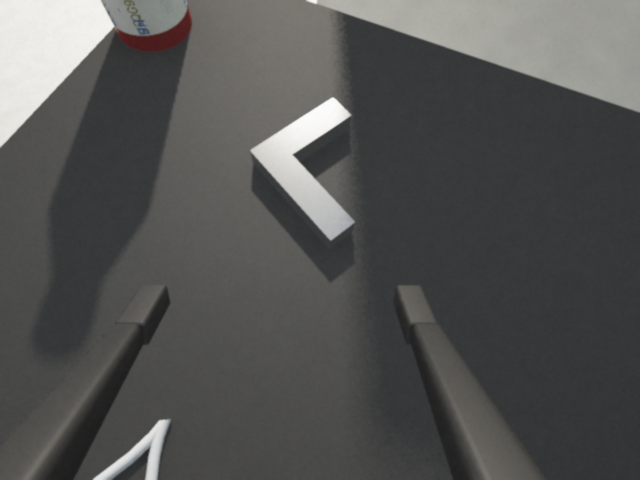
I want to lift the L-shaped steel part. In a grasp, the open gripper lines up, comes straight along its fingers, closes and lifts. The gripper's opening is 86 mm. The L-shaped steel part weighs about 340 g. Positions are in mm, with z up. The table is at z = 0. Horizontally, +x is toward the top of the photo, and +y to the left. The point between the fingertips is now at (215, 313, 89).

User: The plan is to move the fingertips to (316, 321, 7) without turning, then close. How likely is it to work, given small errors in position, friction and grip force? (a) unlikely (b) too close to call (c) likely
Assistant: b

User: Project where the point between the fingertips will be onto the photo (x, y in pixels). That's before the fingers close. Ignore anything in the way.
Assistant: (283, 178)

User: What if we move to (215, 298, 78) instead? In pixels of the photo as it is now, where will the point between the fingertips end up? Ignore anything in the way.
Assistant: (320, 301)

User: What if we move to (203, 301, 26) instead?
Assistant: (311, 345)

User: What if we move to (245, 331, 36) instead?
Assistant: (257, 263)

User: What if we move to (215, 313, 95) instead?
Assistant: (281, 290)
